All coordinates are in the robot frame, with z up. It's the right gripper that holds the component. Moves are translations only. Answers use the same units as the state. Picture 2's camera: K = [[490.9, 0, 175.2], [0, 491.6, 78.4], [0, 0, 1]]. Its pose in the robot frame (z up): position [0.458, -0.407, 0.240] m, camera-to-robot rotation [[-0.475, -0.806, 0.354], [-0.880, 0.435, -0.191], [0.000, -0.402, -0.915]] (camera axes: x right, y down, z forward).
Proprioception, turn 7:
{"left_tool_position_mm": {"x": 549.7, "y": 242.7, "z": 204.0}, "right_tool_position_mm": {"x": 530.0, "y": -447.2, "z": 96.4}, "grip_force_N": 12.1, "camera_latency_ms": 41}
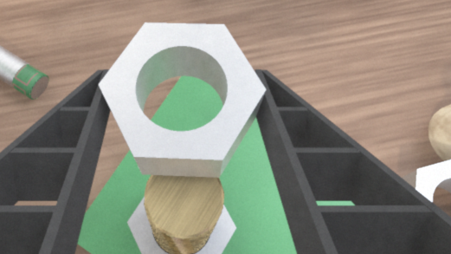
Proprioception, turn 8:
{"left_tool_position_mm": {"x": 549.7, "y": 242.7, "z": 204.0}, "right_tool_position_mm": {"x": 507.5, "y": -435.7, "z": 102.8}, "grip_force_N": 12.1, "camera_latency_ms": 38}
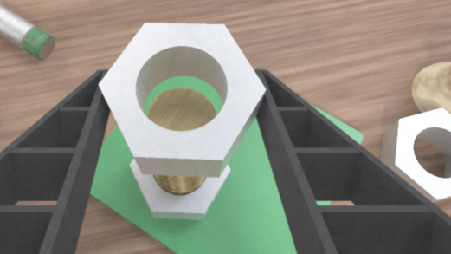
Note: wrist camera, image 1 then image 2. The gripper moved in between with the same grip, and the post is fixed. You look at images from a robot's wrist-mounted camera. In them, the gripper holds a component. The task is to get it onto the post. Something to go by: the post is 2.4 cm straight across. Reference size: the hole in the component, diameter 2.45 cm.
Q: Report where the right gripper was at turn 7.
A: {"x": 530.0, "y": -447.2, "z": 96.4}
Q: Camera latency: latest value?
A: 38 ms
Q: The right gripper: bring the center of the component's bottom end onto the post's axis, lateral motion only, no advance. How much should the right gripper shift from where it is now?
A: {"x": 1.0, "y": 0.0, "z": 0.0}
